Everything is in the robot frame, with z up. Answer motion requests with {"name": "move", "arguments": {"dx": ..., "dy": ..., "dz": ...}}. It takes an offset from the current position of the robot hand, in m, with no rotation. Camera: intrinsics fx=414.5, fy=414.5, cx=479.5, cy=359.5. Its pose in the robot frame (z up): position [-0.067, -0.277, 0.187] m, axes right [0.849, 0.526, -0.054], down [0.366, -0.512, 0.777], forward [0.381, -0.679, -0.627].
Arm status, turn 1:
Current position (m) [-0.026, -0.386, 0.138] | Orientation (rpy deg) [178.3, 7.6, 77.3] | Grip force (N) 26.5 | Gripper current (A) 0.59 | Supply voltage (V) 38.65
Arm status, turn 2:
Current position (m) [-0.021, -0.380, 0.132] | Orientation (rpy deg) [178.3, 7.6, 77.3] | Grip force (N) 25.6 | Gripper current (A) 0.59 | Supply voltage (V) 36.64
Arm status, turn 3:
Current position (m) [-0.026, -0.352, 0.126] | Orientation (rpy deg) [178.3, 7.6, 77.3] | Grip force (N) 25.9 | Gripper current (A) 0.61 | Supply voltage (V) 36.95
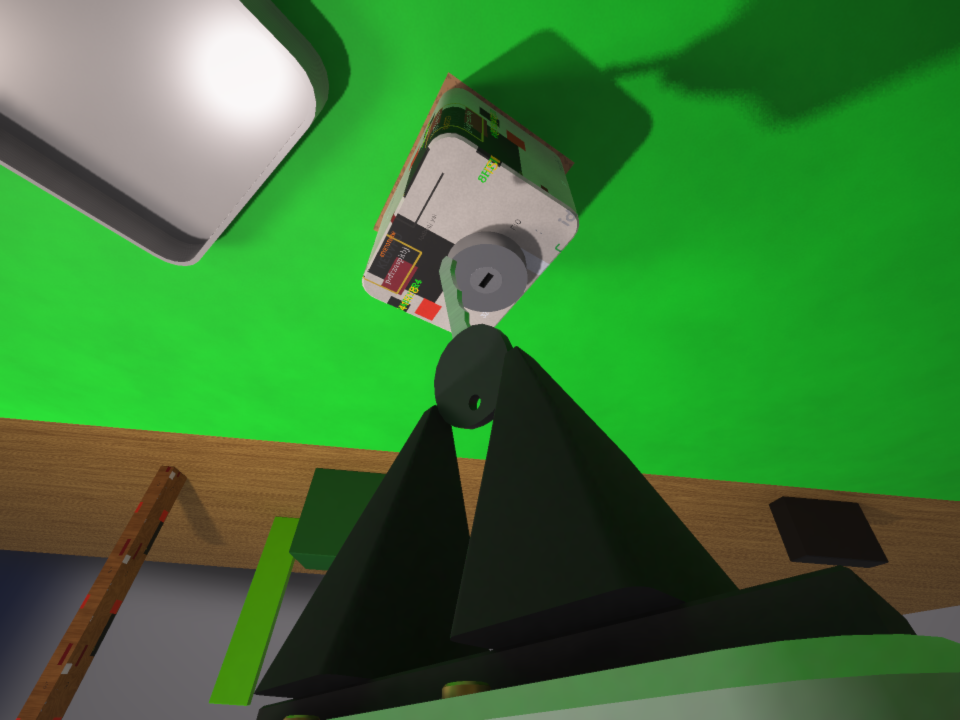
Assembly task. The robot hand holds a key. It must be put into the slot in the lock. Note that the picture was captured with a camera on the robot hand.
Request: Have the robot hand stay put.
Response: {"name": "move", "arguments": {"dx": 0.000, "dy": 0.000, "dz": 0.000}}

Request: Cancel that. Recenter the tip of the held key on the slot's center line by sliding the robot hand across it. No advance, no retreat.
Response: {"name": "move", "arguments": {"dx": 0.023, "dy": -0.014, "dz": 0.001}}

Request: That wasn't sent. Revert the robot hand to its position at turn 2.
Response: {"name": "move", "arguments": {"dx": 0.005, "dy": -0.028, "dz": 0.006}}
